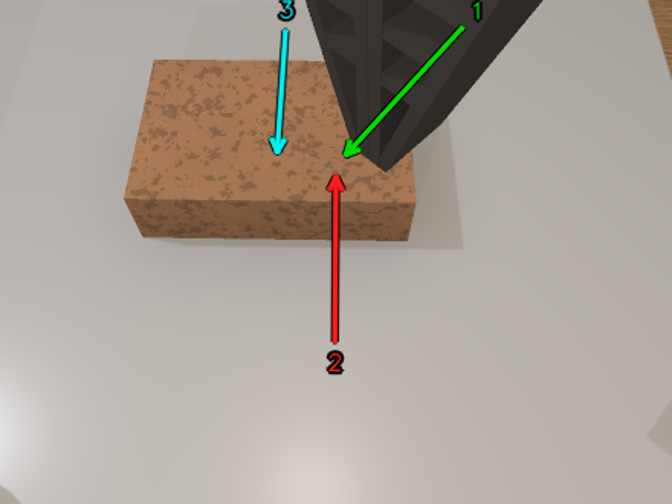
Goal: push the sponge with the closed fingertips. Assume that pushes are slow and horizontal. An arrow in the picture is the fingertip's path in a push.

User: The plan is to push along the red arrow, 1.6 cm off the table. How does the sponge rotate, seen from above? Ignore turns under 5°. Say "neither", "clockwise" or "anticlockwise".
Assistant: anticlockwise
